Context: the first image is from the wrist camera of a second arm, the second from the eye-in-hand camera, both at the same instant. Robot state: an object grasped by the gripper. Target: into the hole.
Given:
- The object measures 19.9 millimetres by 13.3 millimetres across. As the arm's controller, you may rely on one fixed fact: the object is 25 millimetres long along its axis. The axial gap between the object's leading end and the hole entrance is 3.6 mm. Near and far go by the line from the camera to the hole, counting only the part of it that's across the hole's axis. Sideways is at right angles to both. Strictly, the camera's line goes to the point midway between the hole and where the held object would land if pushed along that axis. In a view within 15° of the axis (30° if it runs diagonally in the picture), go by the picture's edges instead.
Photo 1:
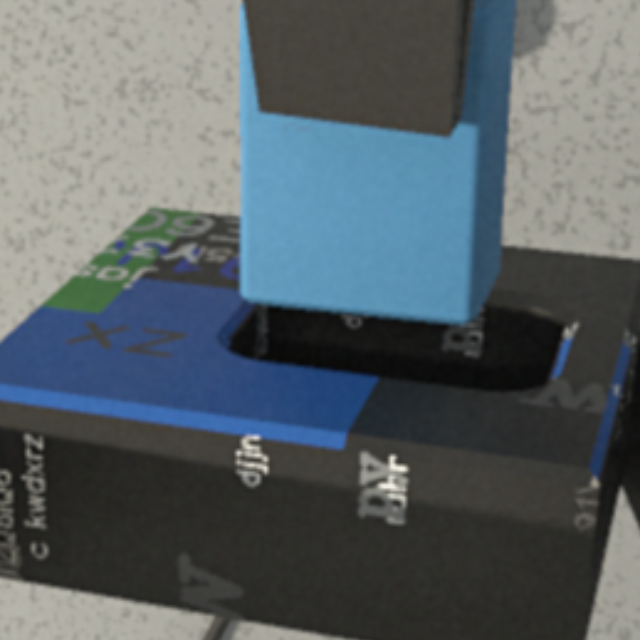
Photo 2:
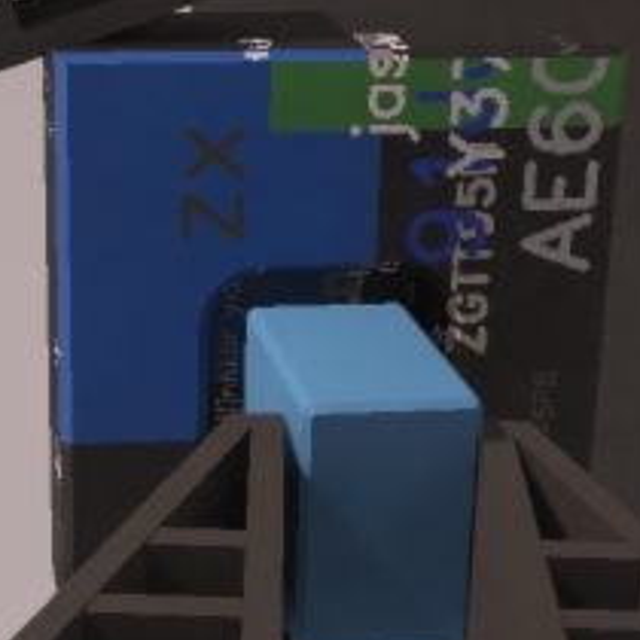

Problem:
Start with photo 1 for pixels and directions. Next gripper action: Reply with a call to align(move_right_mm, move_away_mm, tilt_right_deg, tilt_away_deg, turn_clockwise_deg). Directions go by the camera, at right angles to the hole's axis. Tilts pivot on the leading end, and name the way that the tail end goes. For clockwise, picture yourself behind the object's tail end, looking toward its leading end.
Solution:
align(2.5, 0.7, 1, -1, 0)

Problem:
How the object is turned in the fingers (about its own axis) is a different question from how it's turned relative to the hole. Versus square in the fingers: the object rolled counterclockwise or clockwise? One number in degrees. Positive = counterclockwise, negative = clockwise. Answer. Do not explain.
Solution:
0
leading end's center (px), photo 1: (372, 288)
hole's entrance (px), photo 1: (400, 325)
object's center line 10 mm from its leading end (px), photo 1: (375, 175)
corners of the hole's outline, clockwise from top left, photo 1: (282, 268), (573, 301), (540, 393), (214, 351)
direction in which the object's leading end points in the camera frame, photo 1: [0.01, 0.91, 0.41]
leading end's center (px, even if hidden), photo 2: (321, 417)
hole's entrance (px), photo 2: (327, 427)
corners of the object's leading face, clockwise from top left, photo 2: (252, 312), (397, 308), (386, 517), (248, 523)
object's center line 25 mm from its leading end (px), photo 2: (389, 531)
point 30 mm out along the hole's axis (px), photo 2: (403, 574)
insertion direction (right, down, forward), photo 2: [-0.14, -0.38, 0.91]
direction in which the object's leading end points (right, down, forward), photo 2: [-0.15, -0.36, 0.92]
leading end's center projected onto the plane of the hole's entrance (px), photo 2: (314, 402)
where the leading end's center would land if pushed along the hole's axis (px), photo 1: (370, 327)
